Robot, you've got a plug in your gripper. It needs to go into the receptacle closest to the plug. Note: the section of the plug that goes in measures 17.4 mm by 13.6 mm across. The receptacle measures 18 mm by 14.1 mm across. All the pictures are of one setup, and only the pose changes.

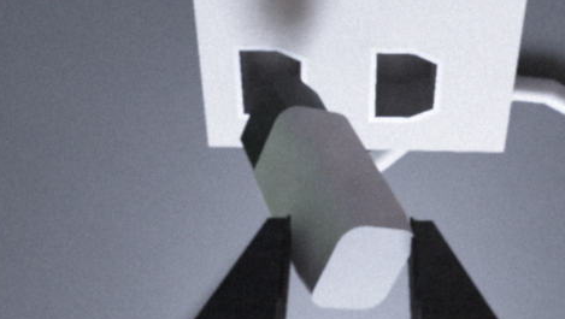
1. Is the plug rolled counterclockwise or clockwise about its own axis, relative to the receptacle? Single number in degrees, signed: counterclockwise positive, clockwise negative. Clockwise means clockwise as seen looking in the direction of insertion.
-23.6
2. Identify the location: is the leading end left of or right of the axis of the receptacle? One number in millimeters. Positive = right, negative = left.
2.7

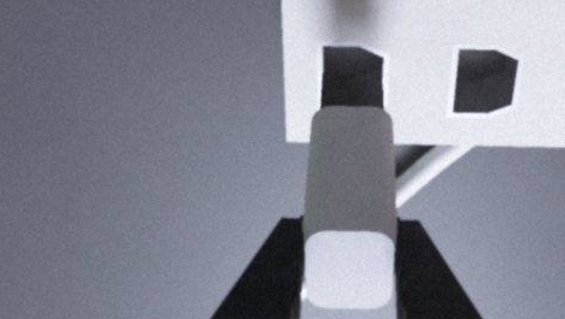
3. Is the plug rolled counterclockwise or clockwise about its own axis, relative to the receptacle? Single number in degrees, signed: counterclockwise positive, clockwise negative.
0.0
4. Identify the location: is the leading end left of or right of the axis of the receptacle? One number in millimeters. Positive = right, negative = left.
0.0
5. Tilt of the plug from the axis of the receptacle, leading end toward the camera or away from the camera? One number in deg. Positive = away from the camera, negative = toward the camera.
0.0

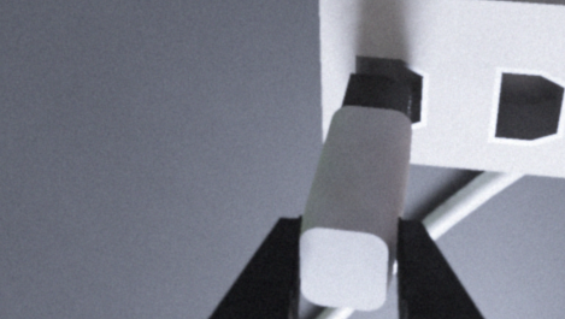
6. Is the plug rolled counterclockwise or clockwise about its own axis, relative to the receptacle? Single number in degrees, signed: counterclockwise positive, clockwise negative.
-1.0
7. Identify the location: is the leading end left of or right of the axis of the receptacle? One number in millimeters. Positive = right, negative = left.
-2.0
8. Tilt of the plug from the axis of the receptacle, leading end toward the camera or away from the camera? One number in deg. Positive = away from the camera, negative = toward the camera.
0.0

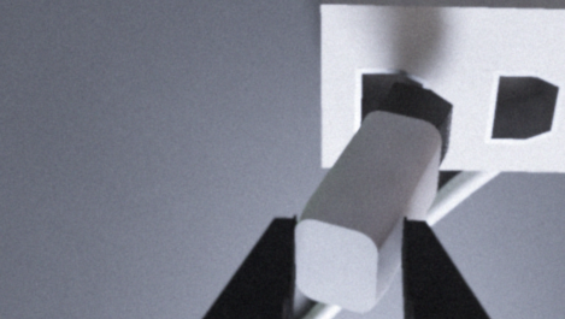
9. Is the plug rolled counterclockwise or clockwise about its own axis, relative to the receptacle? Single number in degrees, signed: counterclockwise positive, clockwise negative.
0.0
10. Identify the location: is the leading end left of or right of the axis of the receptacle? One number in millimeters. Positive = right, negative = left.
6.8
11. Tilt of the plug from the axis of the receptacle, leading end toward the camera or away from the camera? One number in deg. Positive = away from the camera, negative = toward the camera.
4.7

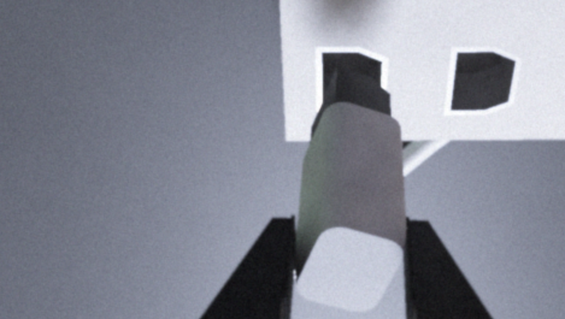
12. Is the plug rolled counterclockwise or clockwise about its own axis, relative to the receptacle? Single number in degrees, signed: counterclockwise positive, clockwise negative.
-19.5
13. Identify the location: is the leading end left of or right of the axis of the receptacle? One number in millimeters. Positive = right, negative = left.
-0.1
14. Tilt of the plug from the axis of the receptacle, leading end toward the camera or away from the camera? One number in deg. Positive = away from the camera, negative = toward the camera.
5.6

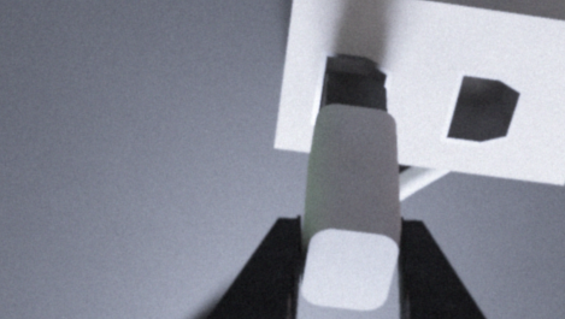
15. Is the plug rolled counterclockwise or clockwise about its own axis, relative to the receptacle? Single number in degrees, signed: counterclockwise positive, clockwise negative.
0.0
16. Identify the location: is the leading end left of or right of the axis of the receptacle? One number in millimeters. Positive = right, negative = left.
0.1
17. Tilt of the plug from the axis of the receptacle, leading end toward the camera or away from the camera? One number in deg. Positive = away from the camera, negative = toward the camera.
0.0

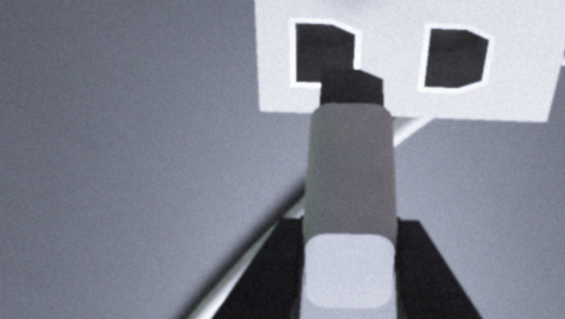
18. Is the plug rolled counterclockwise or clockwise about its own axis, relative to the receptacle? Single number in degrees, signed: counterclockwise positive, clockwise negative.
1.3
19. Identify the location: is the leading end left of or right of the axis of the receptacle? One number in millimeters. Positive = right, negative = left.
6.5
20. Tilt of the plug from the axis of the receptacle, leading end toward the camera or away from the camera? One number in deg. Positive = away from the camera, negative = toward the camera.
4.1

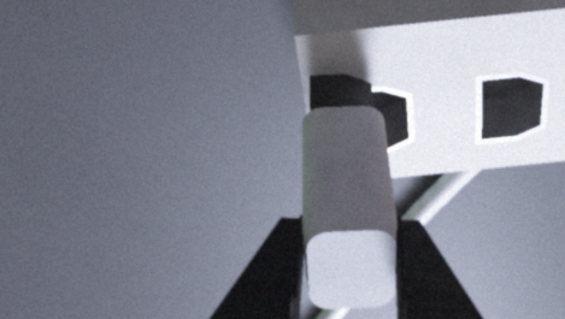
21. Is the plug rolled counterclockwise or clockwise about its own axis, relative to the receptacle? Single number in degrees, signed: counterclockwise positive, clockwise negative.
-4.6
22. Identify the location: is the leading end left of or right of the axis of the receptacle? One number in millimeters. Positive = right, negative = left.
-8.0
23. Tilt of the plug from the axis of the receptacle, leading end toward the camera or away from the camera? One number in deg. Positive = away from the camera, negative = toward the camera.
4.7
